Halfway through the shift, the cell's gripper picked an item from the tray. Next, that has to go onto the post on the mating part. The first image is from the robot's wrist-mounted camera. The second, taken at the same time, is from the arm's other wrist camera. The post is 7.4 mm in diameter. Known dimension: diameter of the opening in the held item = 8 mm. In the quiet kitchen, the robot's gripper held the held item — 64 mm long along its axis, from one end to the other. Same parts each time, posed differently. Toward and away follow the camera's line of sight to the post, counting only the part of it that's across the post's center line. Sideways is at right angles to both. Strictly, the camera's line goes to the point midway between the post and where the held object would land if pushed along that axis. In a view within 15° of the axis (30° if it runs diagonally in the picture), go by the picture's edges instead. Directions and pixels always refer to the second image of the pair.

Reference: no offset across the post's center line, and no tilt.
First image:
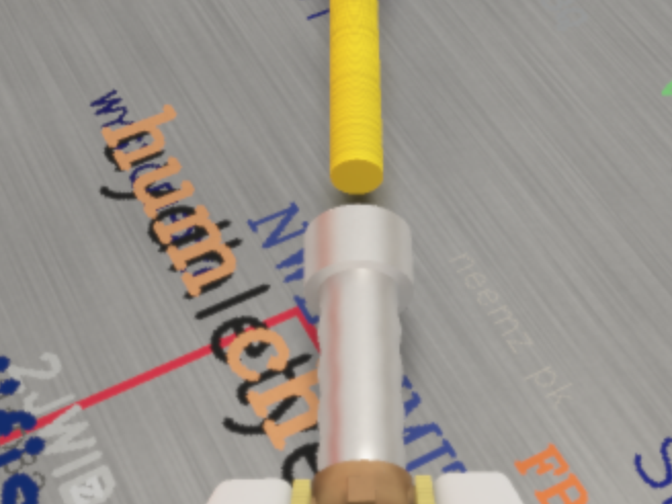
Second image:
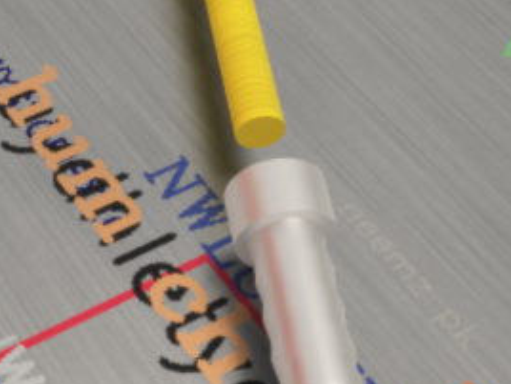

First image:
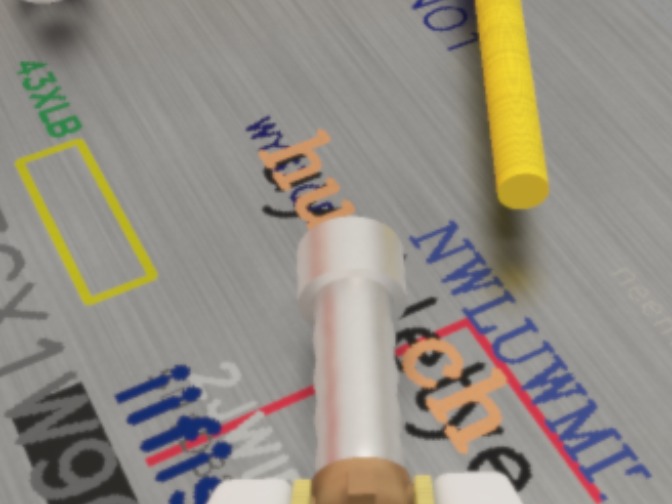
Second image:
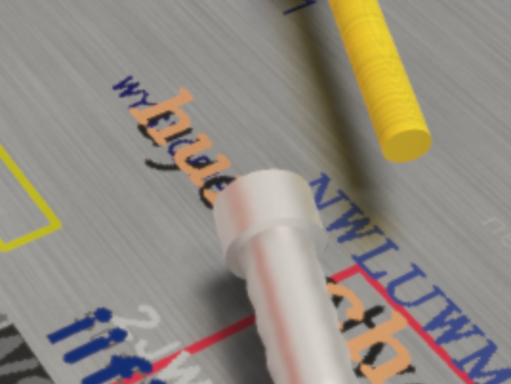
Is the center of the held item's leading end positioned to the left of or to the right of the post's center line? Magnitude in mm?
Left, 22.3 mm
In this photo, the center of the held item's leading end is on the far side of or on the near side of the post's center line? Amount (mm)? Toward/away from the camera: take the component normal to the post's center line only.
Near side, 10.8 mm
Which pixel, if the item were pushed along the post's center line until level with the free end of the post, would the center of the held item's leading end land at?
(247, 146)
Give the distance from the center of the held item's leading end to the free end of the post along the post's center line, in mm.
11.0 mm

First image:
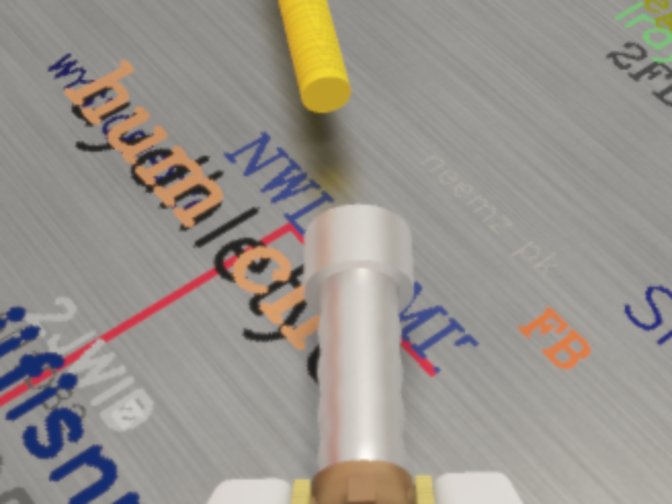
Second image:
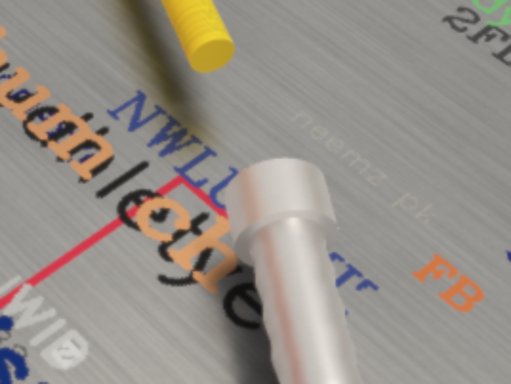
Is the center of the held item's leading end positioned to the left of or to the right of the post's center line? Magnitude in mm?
Left, 0.2 mm
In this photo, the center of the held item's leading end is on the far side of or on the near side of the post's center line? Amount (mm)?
Near side, 1.5 mm
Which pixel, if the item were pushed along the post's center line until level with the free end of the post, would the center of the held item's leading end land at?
(208, 50)
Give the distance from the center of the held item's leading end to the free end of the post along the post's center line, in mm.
28.1 mm

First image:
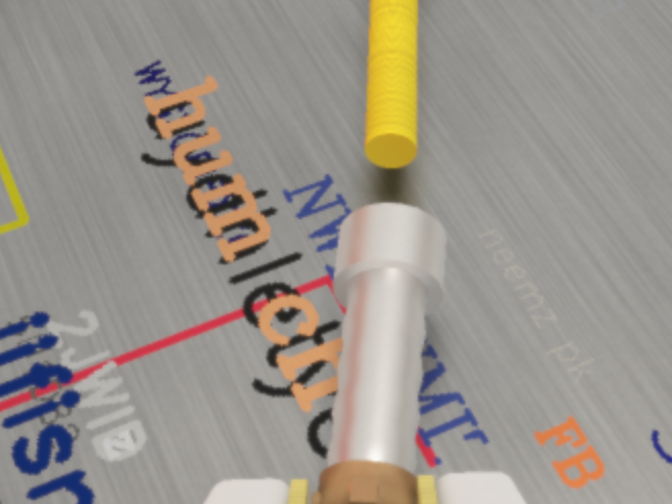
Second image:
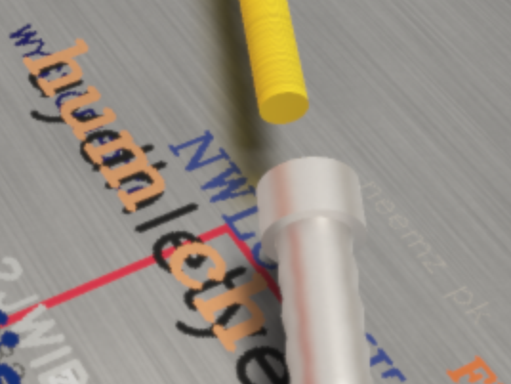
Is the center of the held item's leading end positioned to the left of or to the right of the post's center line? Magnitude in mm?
Right, 1.1 mm
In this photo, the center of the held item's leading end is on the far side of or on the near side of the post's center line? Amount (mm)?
Near side, 1.4 mm
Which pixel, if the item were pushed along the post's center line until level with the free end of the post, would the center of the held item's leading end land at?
(290, 101)
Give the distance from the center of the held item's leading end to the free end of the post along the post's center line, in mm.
16.4 mm

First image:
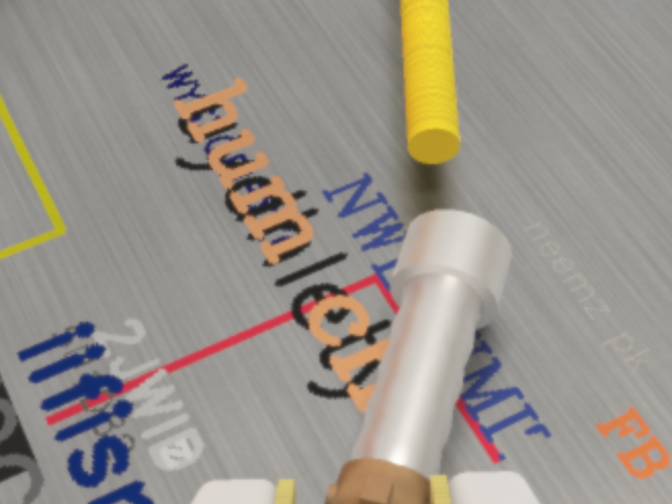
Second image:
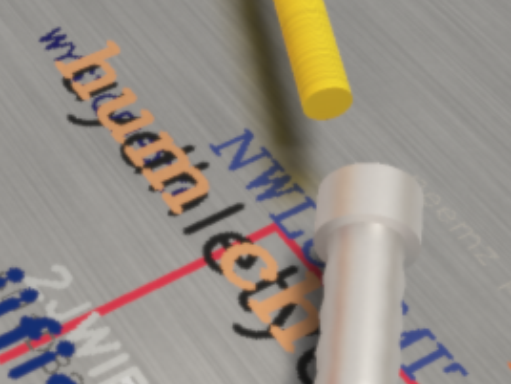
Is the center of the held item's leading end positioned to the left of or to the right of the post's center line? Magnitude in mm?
Right, 2.1 mm
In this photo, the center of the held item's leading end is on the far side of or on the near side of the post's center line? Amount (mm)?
Far side, 1.6 mm
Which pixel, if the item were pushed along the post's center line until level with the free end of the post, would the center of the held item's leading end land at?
(343, 106)
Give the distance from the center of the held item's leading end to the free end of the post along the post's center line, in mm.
16.9 mm
